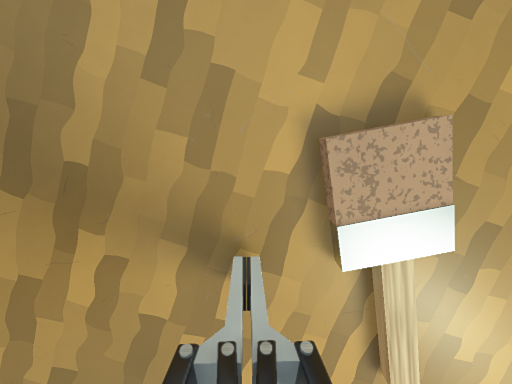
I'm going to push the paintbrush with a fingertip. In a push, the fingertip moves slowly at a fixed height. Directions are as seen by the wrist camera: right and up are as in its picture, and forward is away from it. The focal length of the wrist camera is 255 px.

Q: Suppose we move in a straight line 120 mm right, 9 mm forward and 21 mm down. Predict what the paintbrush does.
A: It slides, and turns counterclockwise by about 35° (seen from above).

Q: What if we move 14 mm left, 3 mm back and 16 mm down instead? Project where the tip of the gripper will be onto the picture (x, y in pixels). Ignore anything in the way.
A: (220, 300)

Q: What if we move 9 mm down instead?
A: (246, 286)

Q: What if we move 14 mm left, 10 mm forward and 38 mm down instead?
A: (224, 328)

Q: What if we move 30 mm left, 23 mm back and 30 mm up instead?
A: (181, 221)

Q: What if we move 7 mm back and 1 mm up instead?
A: (245, 272)
